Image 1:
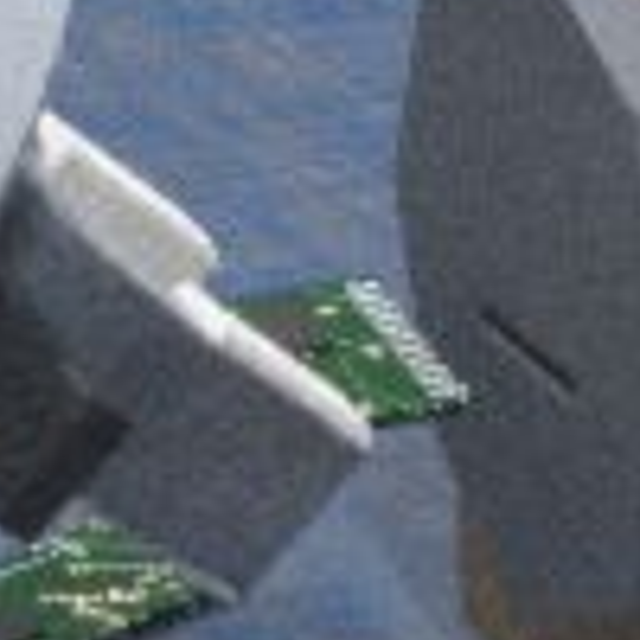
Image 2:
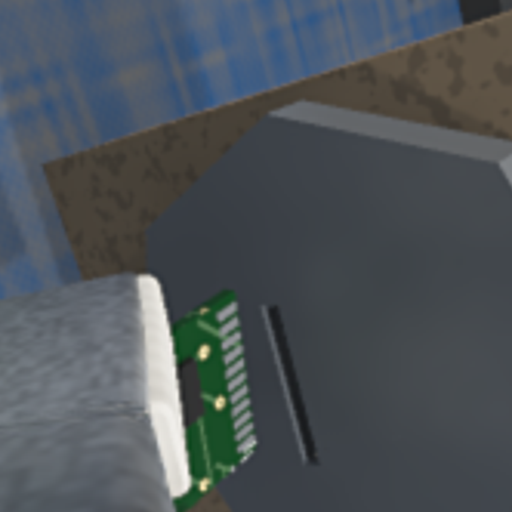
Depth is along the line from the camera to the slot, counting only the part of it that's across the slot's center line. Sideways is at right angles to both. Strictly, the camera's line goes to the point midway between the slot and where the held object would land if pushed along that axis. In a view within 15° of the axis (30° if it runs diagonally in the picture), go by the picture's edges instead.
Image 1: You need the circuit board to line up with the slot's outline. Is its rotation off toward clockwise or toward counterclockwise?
It's off toward clockwise.
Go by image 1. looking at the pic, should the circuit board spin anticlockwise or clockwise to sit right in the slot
anticlockwise
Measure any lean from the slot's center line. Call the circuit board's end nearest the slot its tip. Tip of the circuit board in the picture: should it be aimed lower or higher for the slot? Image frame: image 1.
lower
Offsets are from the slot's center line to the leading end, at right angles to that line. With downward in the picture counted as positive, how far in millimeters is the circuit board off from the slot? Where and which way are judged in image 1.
-2 mm
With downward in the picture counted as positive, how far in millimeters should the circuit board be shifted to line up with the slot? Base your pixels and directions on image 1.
+2 mm
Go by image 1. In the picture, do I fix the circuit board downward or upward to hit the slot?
Fix it downward in the picture.
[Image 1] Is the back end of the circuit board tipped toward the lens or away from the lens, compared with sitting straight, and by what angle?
Toward the lens, 2°
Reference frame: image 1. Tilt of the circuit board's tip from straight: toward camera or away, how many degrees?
Away, 2°
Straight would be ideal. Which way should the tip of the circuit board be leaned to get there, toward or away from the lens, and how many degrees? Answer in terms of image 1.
Toward the lens, 2°
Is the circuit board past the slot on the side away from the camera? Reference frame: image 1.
Yes
